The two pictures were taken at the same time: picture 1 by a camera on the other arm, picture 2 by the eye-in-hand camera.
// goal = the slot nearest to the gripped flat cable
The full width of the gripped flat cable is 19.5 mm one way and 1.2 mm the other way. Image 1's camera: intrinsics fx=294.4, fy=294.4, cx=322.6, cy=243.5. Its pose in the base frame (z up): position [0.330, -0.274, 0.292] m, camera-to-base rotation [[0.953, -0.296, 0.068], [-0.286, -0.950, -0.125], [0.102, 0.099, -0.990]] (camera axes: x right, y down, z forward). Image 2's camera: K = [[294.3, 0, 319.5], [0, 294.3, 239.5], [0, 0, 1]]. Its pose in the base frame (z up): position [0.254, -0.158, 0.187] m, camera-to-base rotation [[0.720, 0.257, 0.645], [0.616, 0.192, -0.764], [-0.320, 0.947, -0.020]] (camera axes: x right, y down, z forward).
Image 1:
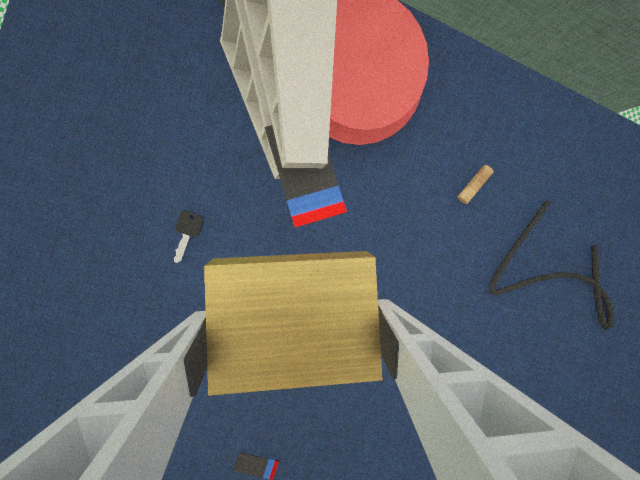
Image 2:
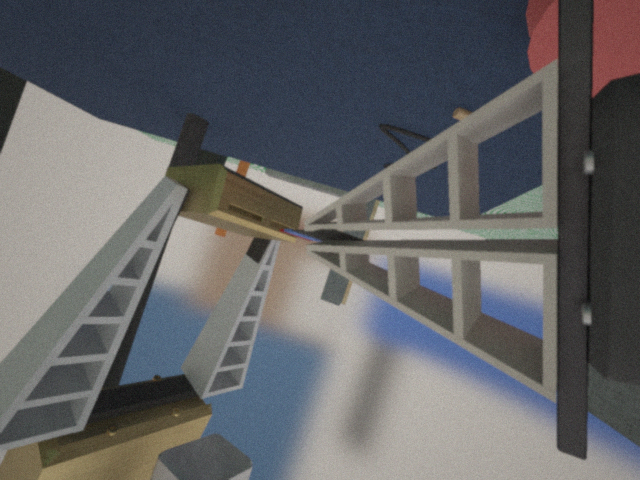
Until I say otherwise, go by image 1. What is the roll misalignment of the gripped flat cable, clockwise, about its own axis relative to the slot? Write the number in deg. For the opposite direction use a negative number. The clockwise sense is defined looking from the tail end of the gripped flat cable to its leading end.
1
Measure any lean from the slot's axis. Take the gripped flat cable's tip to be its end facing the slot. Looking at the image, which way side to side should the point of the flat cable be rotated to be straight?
Left
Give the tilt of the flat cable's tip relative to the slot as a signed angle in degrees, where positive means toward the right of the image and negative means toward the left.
+14°
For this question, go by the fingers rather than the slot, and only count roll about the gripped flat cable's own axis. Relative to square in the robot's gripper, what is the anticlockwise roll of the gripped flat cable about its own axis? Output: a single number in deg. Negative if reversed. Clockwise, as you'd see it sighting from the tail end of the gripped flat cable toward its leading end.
-21
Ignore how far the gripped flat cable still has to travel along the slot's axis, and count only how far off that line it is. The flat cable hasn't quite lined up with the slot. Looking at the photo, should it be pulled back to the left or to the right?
It should be pulled back to the right.
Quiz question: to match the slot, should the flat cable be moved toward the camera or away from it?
Away from it
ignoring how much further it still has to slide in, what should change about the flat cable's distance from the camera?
make it farther
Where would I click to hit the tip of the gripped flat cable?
(320, 219)
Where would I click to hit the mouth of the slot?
(332, 252)
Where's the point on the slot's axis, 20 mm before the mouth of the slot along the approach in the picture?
(329, 199)
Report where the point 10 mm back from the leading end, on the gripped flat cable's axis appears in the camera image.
(312, 193)
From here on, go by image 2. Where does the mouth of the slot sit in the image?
(284, 227)
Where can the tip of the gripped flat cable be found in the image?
(295, 235)
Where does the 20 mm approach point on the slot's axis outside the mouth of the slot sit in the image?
(314, 230)
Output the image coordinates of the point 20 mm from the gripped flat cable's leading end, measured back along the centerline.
(322, 235)
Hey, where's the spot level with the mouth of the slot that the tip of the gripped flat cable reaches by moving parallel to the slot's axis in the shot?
(277, 232)
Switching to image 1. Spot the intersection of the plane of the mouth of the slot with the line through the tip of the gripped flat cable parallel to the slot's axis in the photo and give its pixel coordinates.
(322, 253)
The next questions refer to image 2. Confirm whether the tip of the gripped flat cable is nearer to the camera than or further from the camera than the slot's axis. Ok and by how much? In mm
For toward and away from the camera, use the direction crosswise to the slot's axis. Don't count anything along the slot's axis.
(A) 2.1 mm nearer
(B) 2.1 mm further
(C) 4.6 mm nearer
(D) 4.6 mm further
C
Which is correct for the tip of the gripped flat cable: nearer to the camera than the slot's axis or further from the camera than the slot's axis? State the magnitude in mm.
4.6 mm nearer
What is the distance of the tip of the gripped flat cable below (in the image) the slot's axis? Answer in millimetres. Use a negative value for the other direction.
3.2
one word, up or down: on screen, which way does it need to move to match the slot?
up
